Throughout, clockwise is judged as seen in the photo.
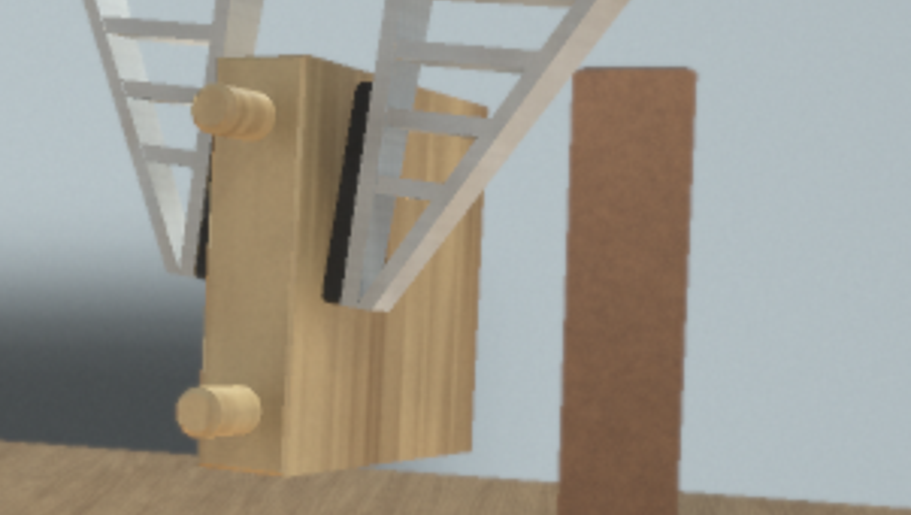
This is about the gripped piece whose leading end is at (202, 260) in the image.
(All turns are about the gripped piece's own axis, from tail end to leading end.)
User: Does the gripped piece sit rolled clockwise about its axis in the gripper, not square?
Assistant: no

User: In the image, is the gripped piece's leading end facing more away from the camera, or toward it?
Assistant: toward
